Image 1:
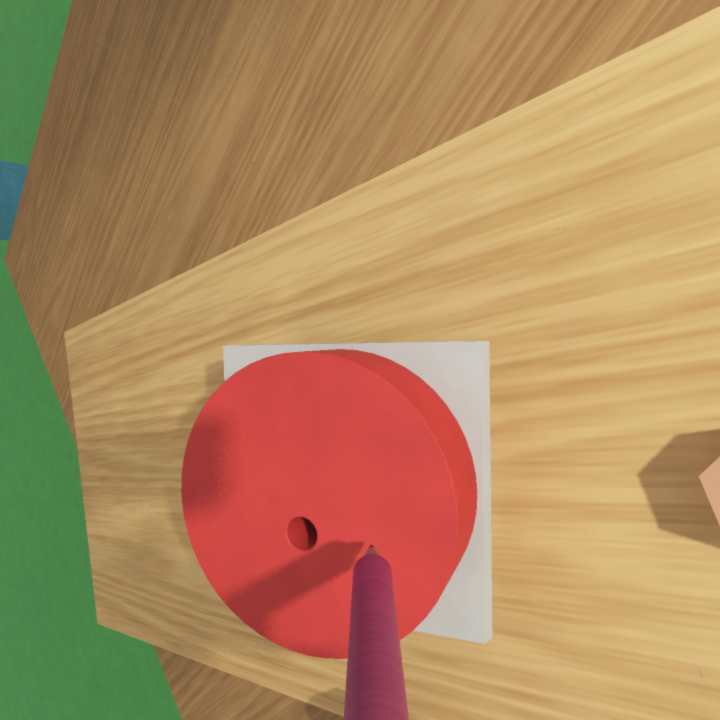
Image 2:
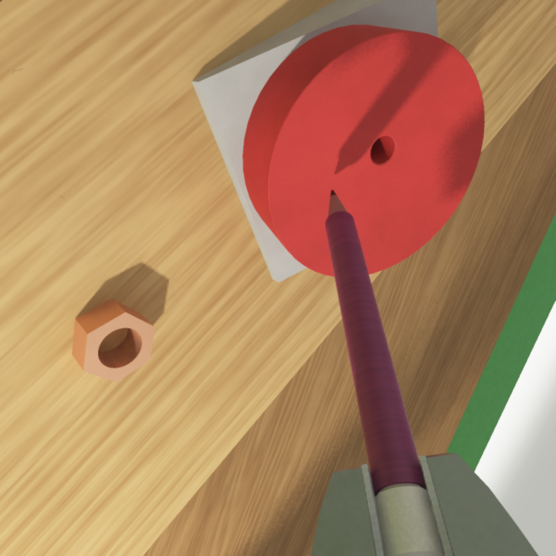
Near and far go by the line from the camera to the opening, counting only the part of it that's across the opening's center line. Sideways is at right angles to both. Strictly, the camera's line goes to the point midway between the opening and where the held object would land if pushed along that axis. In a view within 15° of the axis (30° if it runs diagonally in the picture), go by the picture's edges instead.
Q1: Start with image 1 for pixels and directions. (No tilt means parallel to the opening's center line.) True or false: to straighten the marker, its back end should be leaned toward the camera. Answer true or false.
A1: false
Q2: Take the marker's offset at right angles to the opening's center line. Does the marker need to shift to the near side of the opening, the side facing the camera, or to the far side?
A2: far
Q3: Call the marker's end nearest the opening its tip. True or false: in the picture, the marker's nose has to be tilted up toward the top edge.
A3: False
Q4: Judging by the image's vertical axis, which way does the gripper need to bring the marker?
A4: Up
